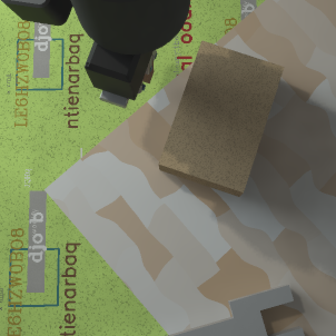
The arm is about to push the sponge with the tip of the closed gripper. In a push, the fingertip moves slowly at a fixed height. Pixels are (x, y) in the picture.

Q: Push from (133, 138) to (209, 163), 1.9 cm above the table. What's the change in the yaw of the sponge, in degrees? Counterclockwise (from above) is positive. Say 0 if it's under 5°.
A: 28
